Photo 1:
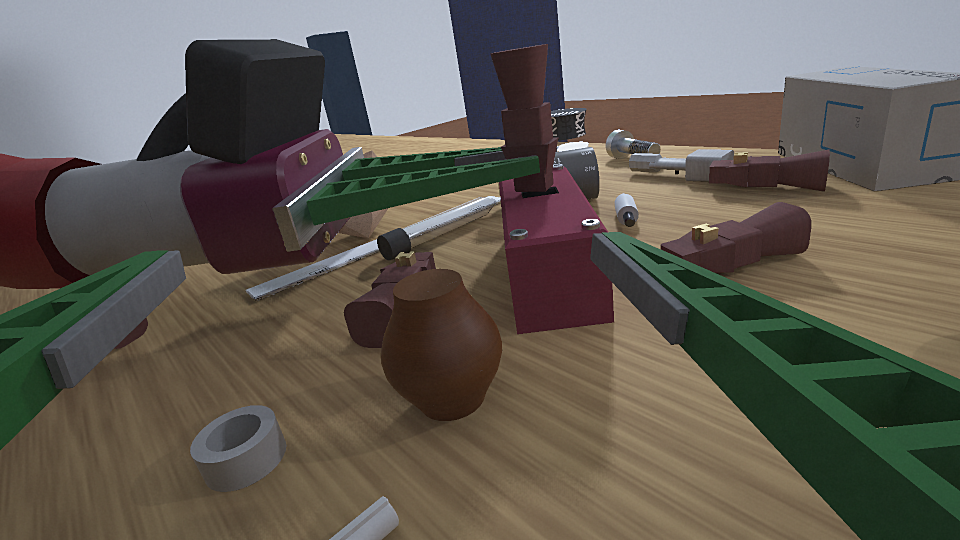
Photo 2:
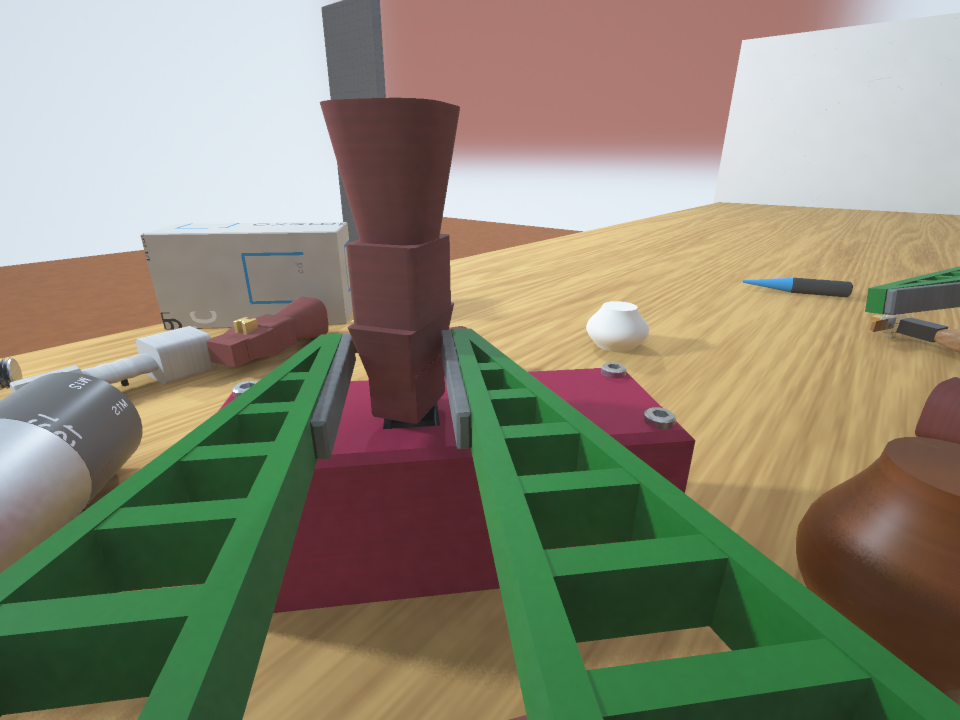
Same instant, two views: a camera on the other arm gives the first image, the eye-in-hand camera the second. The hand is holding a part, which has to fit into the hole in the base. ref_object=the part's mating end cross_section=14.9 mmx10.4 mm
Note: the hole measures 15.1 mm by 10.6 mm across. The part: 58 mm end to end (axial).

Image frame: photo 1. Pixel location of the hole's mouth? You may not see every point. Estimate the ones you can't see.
[539, 192]
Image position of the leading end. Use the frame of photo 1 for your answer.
[534, 188]
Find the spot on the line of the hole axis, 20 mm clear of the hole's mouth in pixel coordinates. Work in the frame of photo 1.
[534, 148]
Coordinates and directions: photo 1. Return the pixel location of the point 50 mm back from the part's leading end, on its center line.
[521, 70]
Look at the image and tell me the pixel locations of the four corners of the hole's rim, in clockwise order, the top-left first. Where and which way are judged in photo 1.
[522, 191], [554, 186], [557, 192], [523, 197]
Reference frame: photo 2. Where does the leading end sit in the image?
[410, 405]
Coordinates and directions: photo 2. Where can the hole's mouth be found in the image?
[411, 408]
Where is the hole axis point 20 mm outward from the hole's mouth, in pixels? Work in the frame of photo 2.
[406, 324]
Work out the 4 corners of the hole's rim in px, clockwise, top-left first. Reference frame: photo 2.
[388, 395], [433, 392], [436, 424], [386, 427]
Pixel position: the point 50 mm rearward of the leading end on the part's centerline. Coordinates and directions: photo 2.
[395, 157]
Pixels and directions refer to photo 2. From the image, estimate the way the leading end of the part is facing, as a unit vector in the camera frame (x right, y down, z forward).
[0.00, 0.92, 0.38]
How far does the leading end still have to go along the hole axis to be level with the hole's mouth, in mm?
2.1 mm
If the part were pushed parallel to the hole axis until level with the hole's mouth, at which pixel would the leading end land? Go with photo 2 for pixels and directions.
[410, 413]
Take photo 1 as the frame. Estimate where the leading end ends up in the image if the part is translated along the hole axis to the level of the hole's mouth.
[534, 192]
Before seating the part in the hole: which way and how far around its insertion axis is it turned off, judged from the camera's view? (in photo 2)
clockwise 26°
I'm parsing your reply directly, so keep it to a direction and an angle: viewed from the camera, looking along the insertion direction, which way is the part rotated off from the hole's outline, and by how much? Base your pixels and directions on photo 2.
clockwise 26°
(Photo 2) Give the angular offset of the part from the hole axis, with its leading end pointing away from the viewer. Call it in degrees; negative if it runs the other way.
0
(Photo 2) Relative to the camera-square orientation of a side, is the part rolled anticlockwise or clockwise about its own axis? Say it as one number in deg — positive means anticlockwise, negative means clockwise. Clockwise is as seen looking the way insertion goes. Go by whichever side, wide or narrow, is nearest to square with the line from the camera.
-27
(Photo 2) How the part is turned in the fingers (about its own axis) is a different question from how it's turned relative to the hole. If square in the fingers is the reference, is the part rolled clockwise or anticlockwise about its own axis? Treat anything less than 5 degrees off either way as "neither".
Clockwise
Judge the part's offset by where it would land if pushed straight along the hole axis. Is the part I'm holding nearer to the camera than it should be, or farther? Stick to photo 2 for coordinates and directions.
It's nearer than it should be.
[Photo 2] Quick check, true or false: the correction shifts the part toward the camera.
False
